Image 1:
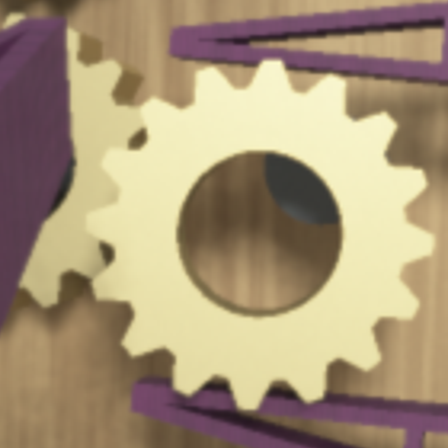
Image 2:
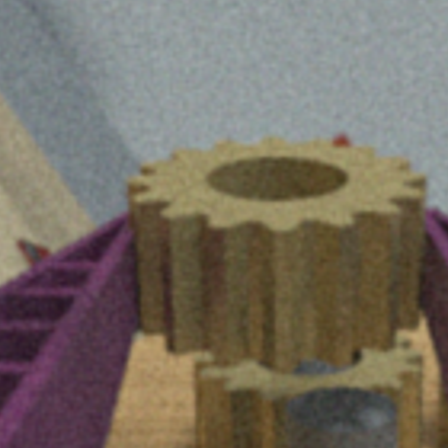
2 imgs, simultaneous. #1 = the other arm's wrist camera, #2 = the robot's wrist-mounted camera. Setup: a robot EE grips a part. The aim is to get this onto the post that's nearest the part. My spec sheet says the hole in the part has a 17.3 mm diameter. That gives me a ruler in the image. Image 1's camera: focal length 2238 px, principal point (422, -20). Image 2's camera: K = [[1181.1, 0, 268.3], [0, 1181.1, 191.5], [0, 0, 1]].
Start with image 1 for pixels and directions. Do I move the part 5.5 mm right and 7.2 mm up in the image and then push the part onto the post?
Not yet. Tilt the part's rear end 5° left, pivoting on its leading end. Then make that move, and push it straight on.
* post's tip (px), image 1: (321, 166)
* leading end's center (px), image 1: (263, 230)
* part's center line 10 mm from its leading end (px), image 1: (261, 232)
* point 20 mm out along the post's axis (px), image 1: (306, 164)
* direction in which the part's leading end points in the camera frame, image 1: [-0.05, 0.09, 0.99]
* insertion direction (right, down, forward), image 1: [0.03, 0.10, 0.99]
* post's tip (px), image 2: (341, 408)
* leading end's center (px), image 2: (277, 306)
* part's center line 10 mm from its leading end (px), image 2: (277, 231)
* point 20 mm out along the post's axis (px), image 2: (342, 251)
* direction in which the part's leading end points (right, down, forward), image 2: [0.01, 0.95, 0.32]
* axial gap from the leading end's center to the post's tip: 11.5 mm
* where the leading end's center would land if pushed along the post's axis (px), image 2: (278, 392)
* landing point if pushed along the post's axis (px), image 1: (273, 229)
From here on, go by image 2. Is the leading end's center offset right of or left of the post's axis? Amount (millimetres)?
7.8 mm left
